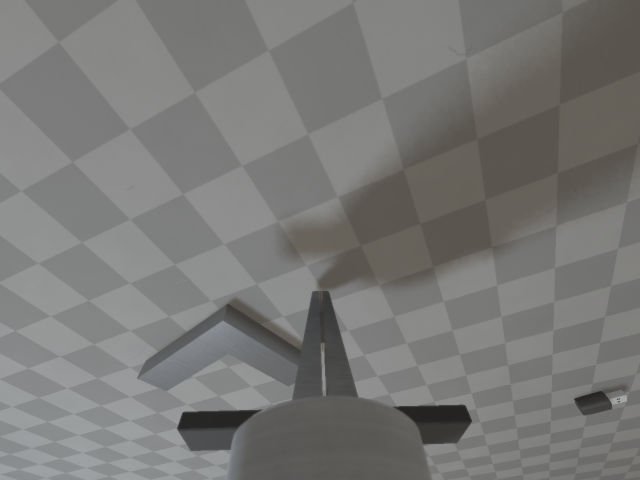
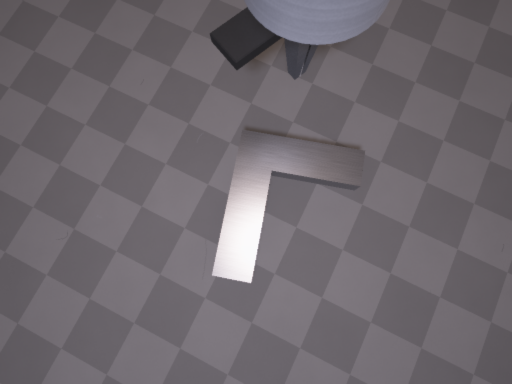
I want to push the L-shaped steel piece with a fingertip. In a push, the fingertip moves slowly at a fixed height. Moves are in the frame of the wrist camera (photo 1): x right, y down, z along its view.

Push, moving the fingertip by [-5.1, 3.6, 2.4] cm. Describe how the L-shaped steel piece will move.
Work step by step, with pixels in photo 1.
The push goes from [320, 294] to [235, 346].
In photo 1, it goes mostly left.
The center of mass is at [224, 352].
The push's line passes through the center of mass.
Pushing left, through the center of mass, slides it with almost no turn.
Answer: It slides along with almost no turn.

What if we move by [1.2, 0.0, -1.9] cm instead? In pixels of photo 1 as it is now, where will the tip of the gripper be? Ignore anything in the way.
[346, 302]
